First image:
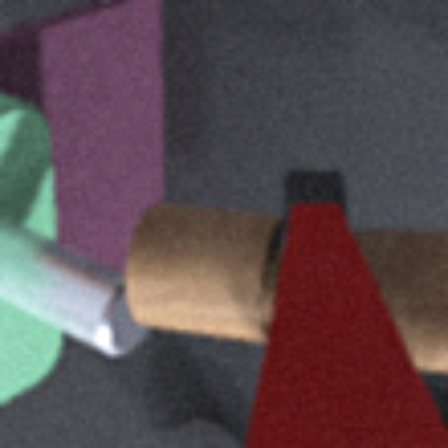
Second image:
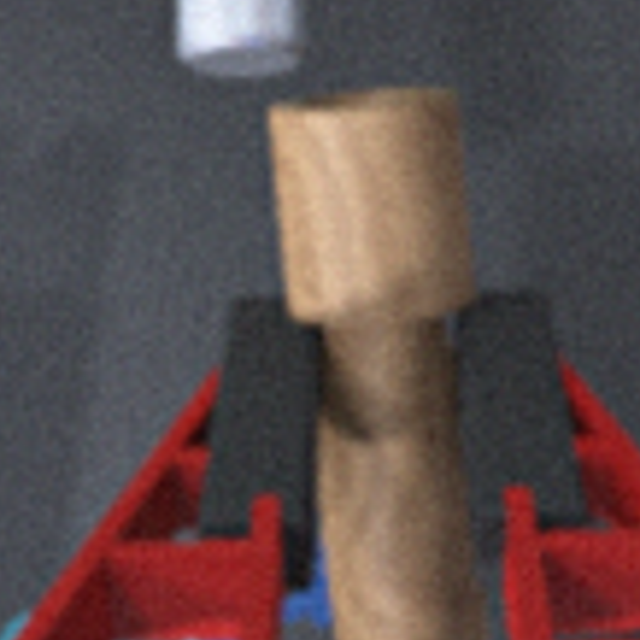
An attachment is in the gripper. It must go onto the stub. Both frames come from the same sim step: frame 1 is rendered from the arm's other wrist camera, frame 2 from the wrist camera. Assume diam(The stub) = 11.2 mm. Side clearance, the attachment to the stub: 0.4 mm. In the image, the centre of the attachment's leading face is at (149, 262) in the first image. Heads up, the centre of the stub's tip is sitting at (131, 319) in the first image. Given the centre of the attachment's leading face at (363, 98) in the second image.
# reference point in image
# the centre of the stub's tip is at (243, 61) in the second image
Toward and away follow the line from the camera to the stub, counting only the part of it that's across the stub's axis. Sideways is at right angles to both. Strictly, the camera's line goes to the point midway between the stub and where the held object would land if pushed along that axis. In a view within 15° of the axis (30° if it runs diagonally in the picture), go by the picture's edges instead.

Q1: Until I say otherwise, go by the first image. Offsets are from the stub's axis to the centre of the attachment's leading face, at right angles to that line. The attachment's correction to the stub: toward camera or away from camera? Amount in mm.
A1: Away from camera, 7 mm.
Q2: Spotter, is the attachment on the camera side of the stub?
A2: Yes
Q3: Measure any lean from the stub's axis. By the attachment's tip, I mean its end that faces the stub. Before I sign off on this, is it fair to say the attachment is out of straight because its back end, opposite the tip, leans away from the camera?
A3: Yes
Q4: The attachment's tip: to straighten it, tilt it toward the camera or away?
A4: Away, by 13.3°.
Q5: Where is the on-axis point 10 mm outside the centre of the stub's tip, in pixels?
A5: (185, 345)
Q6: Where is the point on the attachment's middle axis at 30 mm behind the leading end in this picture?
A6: (370, 290)
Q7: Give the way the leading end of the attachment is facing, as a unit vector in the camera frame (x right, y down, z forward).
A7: [-0.95, -0.07, 0.29]
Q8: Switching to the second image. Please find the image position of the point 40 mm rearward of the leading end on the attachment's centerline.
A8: (404, 538)
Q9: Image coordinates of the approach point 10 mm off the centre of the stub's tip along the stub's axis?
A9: (244, 174)
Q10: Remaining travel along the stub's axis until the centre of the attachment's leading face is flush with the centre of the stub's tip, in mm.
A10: 4 mm
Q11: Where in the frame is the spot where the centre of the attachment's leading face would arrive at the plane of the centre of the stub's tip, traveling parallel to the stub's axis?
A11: (362, 58)
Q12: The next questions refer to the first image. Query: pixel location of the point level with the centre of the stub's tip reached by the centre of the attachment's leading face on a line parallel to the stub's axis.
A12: (129, 254)
